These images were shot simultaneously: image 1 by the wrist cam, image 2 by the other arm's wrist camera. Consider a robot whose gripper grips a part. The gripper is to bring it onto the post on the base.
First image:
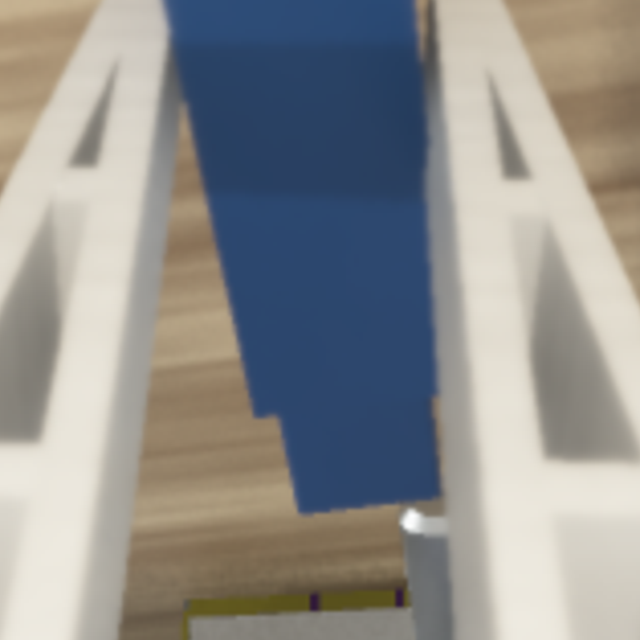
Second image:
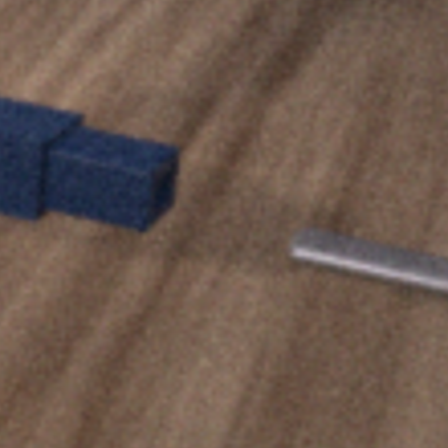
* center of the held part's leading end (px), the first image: [365, 460]
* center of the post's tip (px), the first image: [438, 505]
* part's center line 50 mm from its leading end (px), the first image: [299, 35]
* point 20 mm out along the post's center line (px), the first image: [423, 378]
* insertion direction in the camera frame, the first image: [0.12, 0.79, 0.61]
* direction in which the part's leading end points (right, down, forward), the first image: [0.12, 0.79, 0.61]
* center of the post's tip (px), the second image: [292, 244]
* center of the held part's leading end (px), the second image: [164, 189]
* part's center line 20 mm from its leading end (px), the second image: [35, 161]
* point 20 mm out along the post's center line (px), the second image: [162, 215]
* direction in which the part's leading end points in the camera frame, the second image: [0.95, 0.17, -0.27]
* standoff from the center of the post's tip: 1.83 cm
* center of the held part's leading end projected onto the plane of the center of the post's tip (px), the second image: [286, 215]
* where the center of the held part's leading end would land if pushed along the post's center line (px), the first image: [383, 574]

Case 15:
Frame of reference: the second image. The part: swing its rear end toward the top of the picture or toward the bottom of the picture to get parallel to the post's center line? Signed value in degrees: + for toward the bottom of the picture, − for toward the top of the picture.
0

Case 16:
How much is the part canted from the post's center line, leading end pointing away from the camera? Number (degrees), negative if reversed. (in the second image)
0

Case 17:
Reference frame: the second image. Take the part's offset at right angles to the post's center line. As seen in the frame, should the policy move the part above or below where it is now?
Below

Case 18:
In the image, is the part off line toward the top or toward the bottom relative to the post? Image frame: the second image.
Toward the top

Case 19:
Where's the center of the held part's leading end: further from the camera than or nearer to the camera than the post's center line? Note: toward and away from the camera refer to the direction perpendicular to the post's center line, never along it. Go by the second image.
nearer

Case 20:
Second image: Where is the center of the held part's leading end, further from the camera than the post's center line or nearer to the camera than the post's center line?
nearer

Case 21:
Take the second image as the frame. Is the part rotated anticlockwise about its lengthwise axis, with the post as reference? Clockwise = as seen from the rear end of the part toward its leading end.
yes
